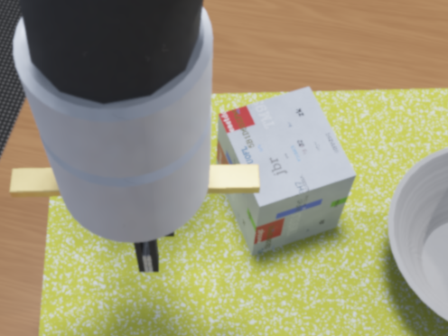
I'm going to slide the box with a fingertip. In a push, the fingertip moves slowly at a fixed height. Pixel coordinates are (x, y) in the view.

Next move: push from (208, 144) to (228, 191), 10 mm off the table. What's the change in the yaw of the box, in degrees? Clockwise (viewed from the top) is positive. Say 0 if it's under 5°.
-29
